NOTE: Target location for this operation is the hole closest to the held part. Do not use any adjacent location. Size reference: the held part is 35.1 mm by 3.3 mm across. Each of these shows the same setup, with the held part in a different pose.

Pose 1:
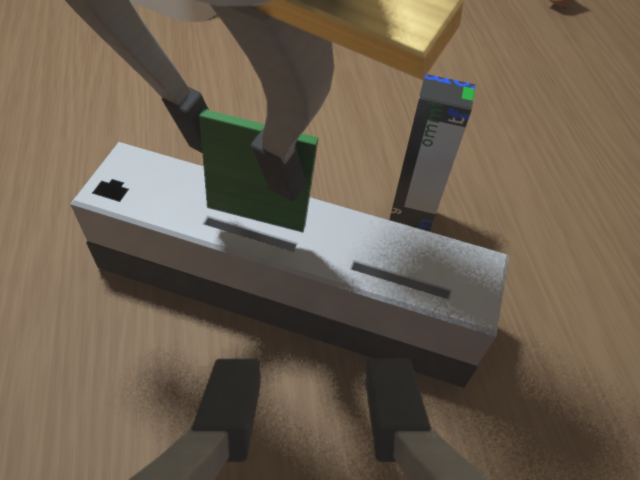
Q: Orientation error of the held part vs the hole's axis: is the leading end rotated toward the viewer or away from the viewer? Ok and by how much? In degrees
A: away, 1.3°
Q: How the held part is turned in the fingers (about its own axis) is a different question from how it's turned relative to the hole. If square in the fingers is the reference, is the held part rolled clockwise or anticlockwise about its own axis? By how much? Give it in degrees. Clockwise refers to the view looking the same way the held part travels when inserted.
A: anticlockwise, 20.0°
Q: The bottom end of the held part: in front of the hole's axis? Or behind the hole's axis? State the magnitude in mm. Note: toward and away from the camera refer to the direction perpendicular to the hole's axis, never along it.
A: in front, 1.5 mm
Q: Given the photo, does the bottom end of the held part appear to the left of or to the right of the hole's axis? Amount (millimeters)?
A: right, 2.6 mm
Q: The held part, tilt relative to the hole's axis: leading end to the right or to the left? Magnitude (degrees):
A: left, 2.9°
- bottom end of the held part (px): (256, 217)
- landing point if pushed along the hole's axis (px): (257, 236)

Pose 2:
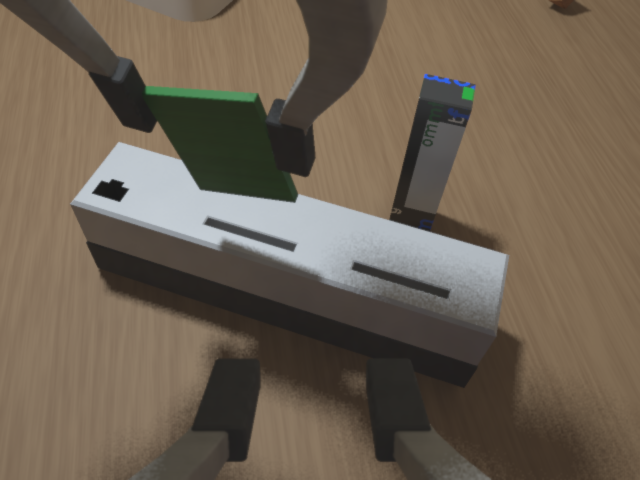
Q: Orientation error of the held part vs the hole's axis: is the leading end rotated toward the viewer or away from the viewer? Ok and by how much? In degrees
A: away, 0.4°
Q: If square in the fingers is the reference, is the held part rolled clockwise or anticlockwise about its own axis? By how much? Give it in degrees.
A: anticlockwise, 0.9°
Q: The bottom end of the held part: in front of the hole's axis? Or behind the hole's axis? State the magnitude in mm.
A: in front, 3.1 mm
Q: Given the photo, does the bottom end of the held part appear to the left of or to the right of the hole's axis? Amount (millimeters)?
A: right, 0.4 mm
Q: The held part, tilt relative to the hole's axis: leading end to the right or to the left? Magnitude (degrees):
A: right, 15.4°
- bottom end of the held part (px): (248, 192)
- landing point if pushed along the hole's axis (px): (251, 240)

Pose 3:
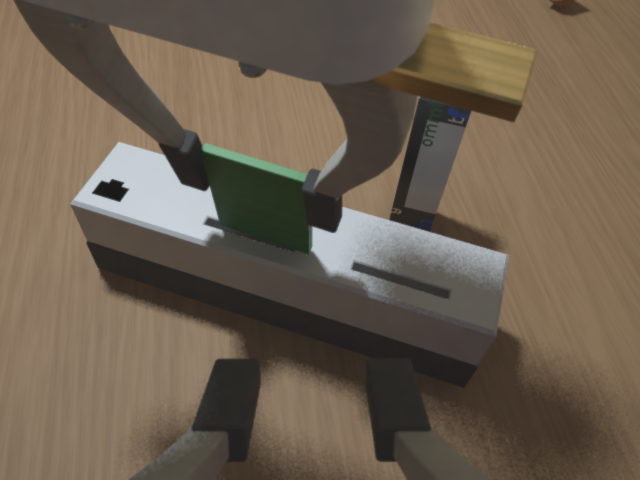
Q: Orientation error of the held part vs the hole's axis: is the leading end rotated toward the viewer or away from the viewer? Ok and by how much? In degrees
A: away, 5.7°
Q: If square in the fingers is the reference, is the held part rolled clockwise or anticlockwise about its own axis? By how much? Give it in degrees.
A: 0.0°
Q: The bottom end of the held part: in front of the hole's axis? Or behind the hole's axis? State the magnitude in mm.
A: in front, 2.7 mm
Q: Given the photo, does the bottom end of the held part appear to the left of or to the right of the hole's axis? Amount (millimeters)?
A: right, 5.7 mm
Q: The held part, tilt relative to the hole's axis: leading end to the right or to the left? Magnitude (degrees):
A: right, 3.2°
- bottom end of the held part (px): (265, 236)
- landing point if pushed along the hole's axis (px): (265, 238)

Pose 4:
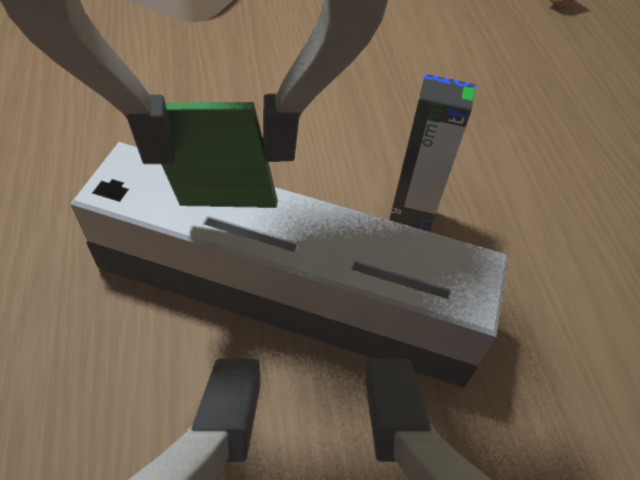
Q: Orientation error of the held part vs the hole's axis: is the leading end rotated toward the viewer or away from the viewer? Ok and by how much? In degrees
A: toward, 3.1°
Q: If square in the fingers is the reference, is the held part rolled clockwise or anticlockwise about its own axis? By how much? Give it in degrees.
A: clockwise, 13.0°
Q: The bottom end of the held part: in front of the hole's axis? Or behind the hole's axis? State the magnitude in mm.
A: behind, 3.4 mm
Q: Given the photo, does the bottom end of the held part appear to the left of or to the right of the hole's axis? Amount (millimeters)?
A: left, 6.6 mm
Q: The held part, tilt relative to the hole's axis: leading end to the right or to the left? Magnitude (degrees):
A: right, 8.8°
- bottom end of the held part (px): (228, 203)
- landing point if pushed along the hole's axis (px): (231, 227)
